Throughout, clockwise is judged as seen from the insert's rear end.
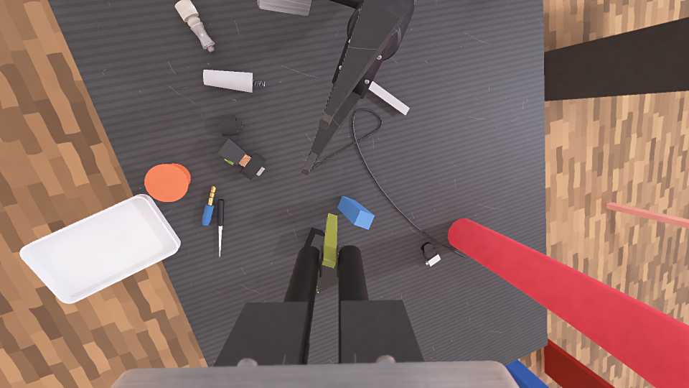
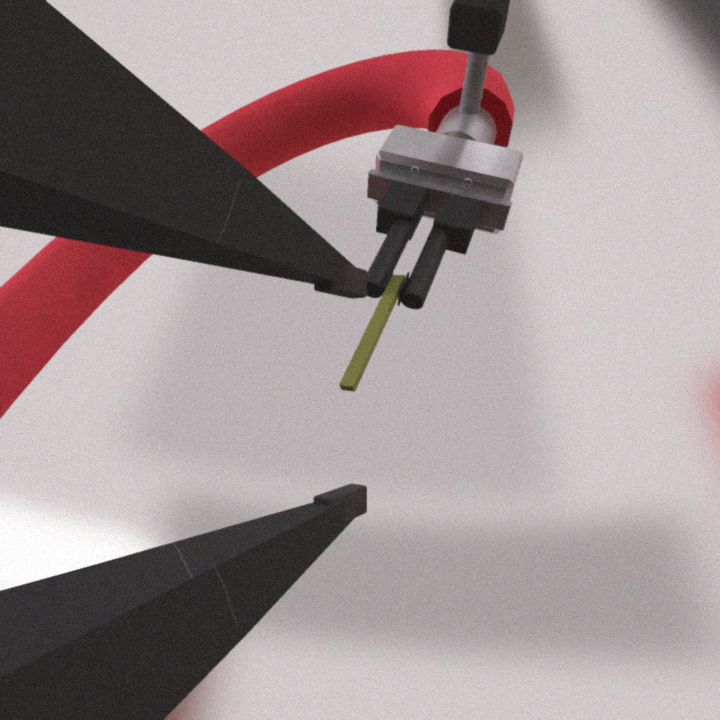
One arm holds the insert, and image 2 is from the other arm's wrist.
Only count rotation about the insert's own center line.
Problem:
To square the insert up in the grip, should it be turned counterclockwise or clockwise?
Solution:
counterclockwise
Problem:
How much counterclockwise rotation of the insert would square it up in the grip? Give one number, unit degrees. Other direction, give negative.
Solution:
+18
